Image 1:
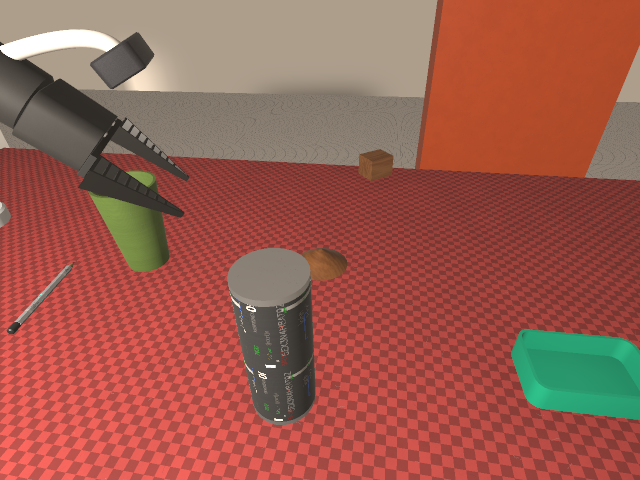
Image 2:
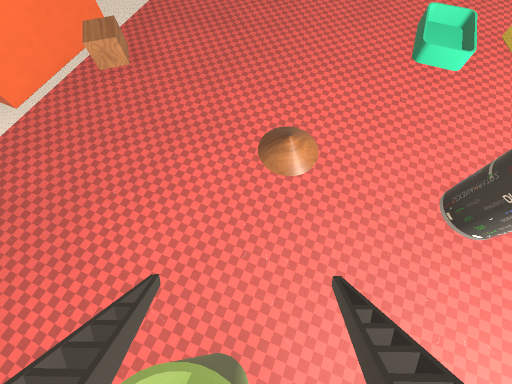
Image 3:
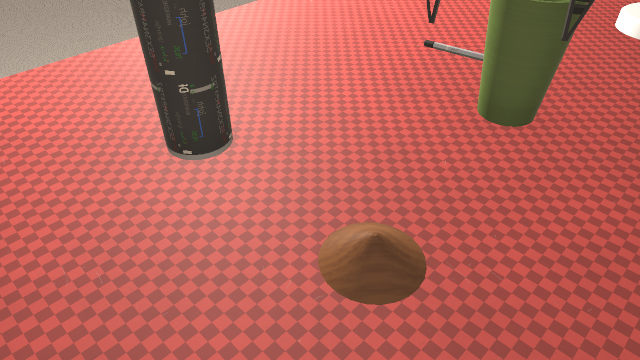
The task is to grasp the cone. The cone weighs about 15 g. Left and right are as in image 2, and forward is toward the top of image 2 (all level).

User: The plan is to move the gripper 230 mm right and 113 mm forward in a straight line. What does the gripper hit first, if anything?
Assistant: The can
